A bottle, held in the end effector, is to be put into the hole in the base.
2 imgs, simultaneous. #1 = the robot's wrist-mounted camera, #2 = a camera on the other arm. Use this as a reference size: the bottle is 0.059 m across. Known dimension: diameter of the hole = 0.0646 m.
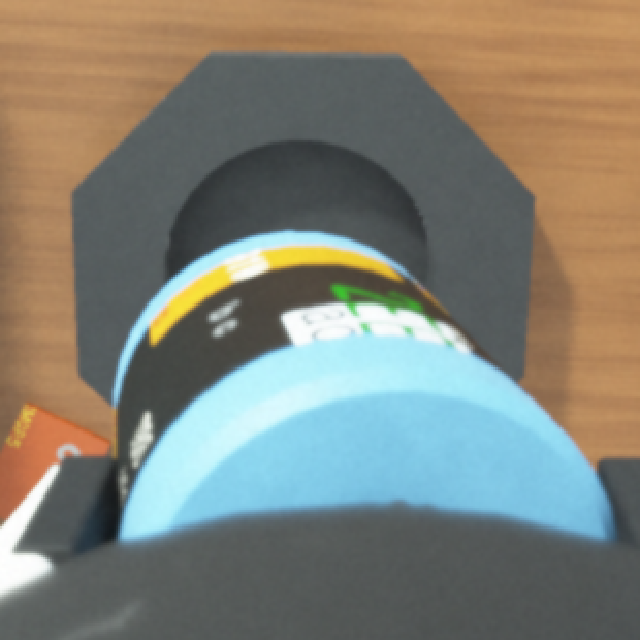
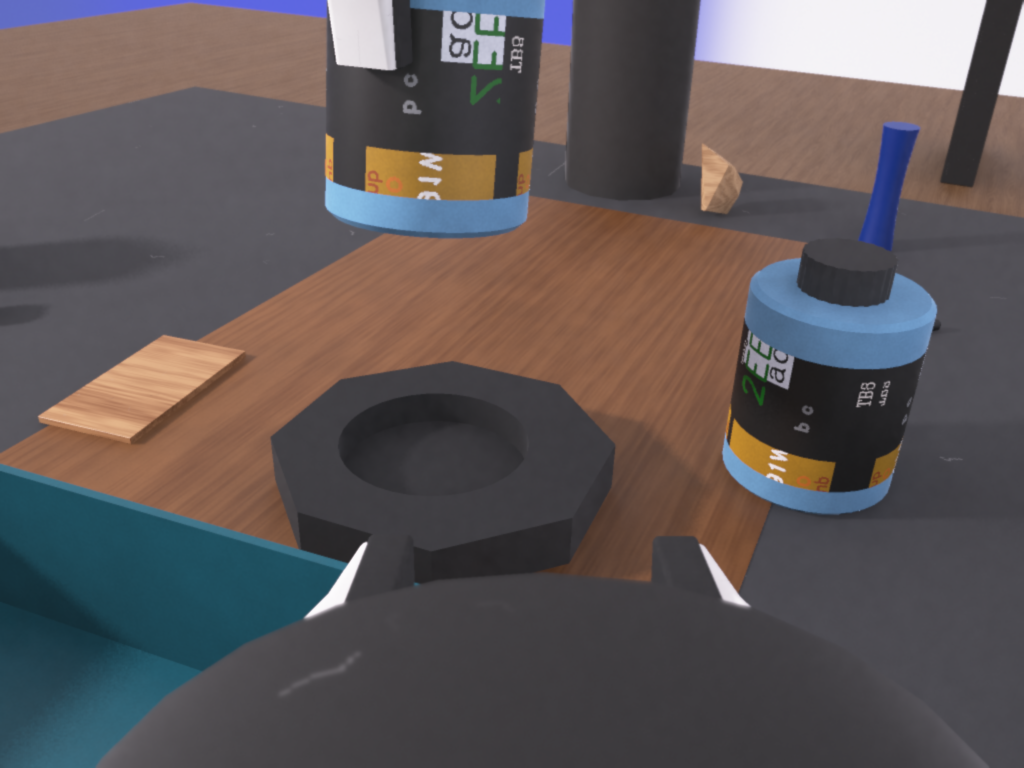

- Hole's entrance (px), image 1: (300, 275)
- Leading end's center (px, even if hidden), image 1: (289, 397)
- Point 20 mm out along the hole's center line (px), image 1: (301, 298)
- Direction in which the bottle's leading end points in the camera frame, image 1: [-0.18, -0.25, 0.95]
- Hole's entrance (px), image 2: (434, 440)
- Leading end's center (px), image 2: (427, 216)
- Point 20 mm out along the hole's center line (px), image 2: (433, 389)
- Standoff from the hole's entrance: 80.4 mm
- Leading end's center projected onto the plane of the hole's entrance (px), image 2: (430, 445)
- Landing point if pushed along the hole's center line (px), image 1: (286, 276)

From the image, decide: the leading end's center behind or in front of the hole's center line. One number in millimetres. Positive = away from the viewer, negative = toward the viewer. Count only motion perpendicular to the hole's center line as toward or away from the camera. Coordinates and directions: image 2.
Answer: -3.2

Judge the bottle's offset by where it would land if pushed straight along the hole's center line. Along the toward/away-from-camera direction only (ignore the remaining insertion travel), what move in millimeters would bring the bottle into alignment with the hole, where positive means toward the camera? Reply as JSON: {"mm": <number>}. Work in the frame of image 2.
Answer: {"mm": -3.2}

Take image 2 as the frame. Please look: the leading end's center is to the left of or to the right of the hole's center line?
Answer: Left

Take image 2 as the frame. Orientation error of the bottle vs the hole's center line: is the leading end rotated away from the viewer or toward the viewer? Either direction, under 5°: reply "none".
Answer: Toward

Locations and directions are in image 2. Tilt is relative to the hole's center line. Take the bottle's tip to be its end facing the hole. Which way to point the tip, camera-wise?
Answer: Away from the camera.

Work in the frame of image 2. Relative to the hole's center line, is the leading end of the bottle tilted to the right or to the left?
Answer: Left
